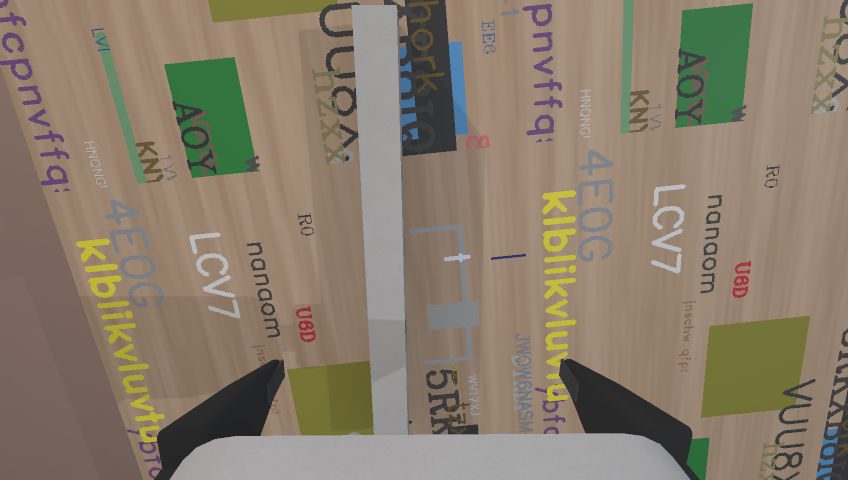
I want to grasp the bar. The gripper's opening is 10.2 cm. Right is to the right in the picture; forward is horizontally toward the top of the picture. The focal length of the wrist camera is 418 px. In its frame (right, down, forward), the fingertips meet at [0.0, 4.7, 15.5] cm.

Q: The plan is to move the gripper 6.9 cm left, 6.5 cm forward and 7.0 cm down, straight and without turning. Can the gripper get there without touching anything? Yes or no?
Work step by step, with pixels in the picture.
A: Path of the gripper's tip: [423, 367] to [279, 170]
Height above the table: 7.5 cm to 0.5 cm
After 10.3 cm, a finger hits the bar at [401, 204].
Answer: No

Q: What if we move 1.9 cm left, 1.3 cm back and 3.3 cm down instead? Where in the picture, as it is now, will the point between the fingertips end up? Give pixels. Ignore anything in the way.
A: [379, 353]

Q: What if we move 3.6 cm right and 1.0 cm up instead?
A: [528, 382]
